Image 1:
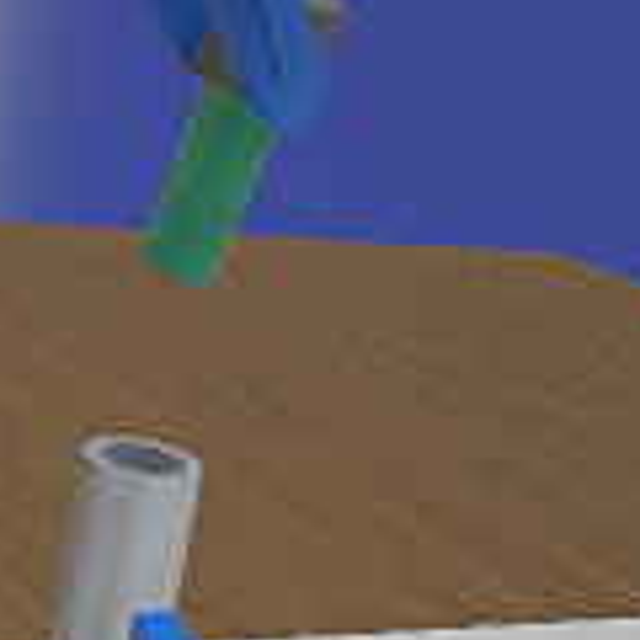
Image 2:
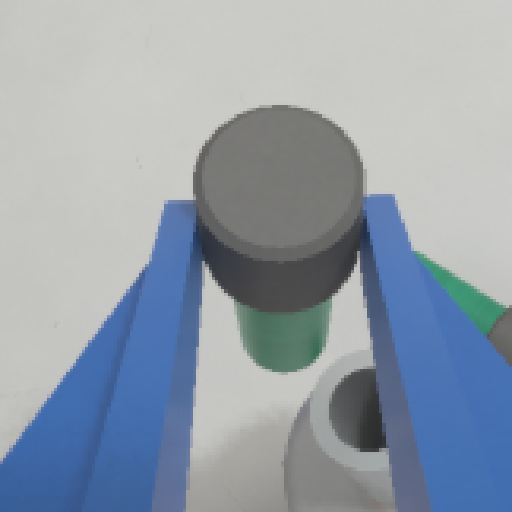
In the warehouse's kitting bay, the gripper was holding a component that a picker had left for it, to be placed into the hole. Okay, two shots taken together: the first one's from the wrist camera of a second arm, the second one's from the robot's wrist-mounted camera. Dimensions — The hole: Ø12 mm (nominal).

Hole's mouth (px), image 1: (142, 458)
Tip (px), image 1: (176, 267)
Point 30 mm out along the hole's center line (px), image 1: (181, 257)
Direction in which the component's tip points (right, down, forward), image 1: [-0.30, 0.86, 0.41]
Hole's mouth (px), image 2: (371, 409)
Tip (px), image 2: (284, 331)
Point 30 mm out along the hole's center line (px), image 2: (333, 358)
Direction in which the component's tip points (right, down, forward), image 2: [-0.01, 0.56, 0.83]
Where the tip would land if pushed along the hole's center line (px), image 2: (323, 380)
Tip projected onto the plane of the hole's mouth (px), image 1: (143, 440)
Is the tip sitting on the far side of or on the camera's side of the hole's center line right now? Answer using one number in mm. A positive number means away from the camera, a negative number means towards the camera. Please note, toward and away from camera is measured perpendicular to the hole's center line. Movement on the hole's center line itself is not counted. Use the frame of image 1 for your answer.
8.0
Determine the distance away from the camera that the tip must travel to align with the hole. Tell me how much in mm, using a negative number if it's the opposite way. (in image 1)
-8.0
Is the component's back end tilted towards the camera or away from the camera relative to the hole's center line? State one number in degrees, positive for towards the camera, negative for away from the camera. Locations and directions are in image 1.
6
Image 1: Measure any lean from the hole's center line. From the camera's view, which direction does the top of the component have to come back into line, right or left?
Left
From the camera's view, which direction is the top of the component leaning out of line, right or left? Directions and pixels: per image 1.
Right
